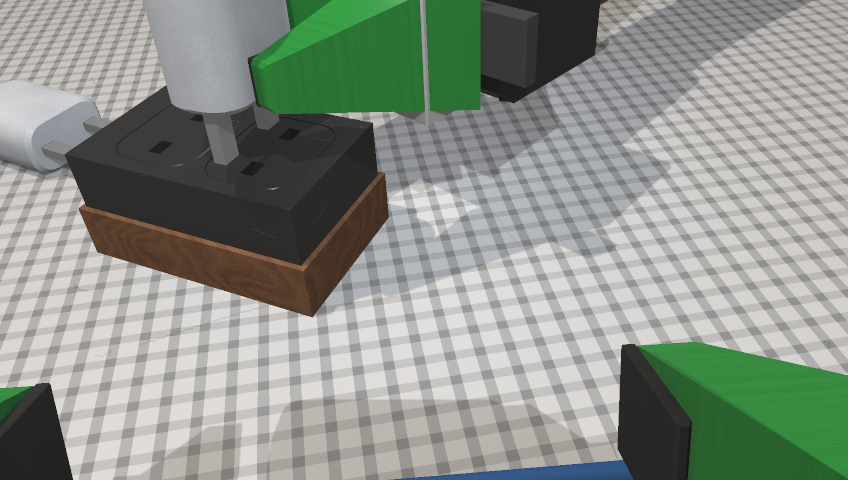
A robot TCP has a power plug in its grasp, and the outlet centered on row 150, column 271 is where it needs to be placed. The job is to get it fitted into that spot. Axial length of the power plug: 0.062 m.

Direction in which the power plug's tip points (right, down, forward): [0.04, 0.80, 0.60]
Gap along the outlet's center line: 13.1 mm
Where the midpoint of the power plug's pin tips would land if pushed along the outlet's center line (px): (257, 178)
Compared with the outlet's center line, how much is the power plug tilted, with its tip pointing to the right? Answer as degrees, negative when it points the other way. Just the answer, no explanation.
0
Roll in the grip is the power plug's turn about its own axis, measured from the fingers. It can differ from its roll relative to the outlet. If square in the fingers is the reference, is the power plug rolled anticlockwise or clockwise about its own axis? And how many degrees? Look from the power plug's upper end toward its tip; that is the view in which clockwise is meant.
20° anticlockwise
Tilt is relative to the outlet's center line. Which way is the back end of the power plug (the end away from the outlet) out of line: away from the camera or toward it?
Away from the camera
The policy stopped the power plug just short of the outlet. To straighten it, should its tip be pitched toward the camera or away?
Its tip should be pitched away from the camera.
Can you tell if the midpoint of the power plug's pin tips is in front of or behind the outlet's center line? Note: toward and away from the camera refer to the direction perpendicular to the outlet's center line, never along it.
In front
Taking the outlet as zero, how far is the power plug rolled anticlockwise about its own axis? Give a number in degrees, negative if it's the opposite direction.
1
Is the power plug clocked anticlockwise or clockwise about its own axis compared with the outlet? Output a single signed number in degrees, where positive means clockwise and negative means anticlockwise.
-1
